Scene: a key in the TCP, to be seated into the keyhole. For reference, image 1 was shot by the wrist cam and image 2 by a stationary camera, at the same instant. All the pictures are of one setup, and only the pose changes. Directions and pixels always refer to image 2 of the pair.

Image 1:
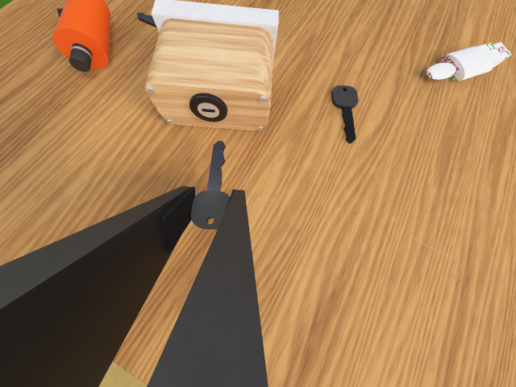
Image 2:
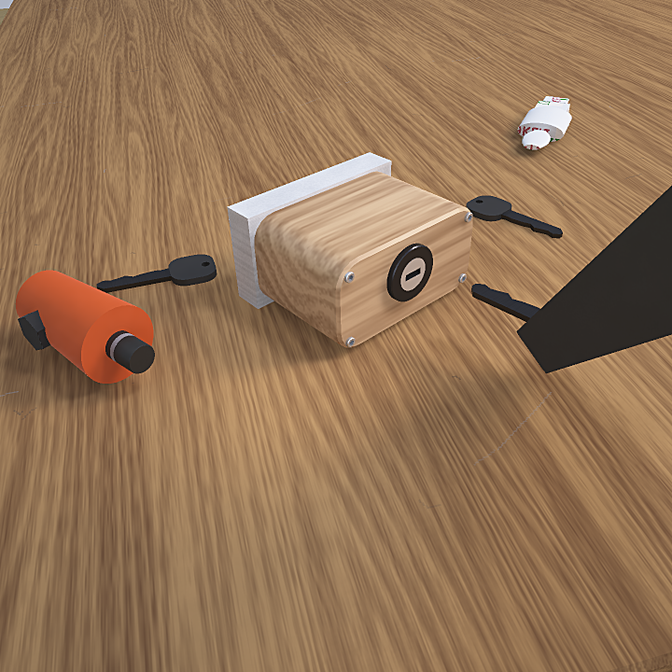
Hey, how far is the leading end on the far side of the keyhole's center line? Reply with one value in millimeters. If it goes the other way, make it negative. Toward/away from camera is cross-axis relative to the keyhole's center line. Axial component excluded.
8.4

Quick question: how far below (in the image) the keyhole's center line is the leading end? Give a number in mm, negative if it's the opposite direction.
-6.3
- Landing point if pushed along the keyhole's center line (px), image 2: x=430, y=265
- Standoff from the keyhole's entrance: 22.3 mm

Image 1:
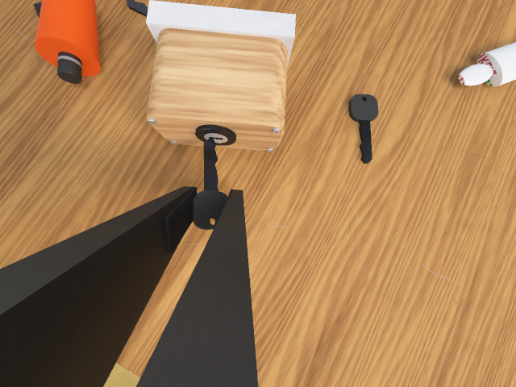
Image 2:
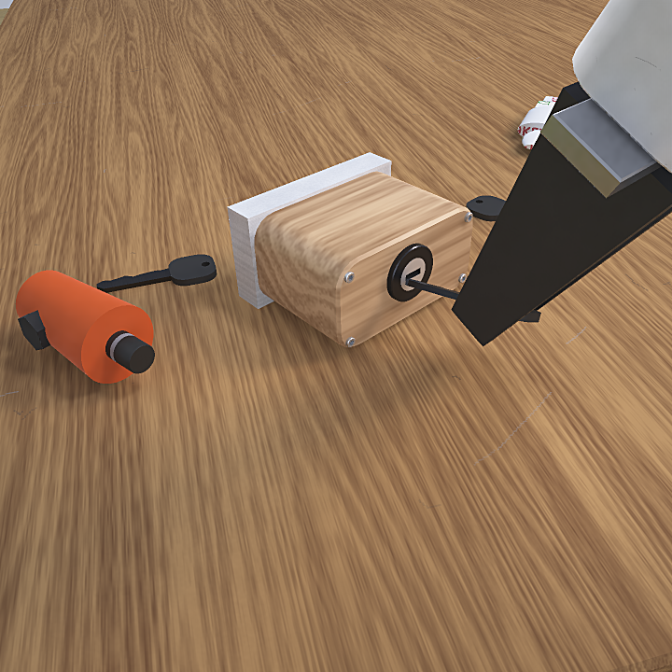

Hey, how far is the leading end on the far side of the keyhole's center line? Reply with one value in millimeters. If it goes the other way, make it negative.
-1.7

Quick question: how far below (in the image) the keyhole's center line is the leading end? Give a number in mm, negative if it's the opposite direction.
3.6
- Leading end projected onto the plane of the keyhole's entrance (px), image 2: x=406, y=281
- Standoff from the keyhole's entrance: 0.4 mm
